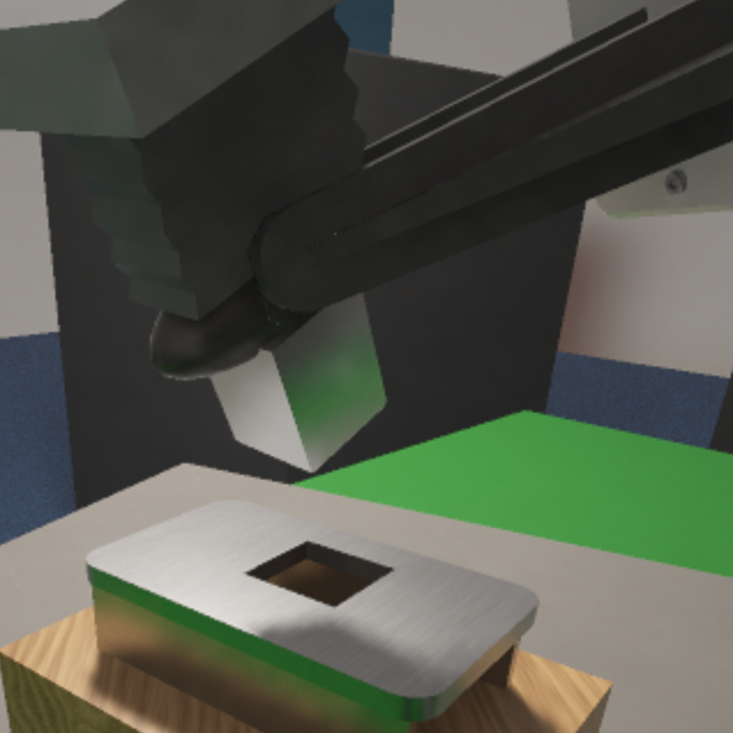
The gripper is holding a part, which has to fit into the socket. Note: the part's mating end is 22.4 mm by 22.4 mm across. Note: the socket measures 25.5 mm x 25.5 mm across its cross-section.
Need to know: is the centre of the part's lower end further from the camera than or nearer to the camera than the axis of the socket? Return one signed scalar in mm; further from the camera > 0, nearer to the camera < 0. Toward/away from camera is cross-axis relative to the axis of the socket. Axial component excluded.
-5.4
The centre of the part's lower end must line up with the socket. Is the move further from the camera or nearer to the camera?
further
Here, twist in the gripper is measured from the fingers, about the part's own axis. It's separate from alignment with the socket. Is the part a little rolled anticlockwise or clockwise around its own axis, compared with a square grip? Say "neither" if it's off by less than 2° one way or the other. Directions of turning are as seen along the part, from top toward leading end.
anticlockwise
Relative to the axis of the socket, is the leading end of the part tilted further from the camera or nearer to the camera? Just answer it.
further
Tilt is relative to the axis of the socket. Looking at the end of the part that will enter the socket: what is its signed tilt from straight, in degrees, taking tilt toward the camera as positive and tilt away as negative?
-23°
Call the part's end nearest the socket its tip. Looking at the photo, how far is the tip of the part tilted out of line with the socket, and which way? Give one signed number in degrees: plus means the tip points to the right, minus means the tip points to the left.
17°
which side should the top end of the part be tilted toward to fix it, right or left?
right
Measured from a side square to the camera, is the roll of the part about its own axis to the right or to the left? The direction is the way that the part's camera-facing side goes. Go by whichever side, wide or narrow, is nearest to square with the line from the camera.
right
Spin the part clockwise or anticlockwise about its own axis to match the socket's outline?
anticlockwise
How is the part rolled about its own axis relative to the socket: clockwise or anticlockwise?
clockwise
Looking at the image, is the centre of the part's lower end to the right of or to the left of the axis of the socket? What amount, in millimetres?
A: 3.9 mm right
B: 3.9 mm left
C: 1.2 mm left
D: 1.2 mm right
B
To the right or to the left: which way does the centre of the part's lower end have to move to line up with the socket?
right
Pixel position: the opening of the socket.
(319, 571)
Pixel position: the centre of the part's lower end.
(310, 425)
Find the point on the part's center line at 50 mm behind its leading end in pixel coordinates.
(231, 175)
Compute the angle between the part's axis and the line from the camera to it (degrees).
54°
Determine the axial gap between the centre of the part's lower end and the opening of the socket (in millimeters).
35.4 mm
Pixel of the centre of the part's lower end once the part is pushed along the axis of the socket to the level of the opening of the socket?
(302, 580)
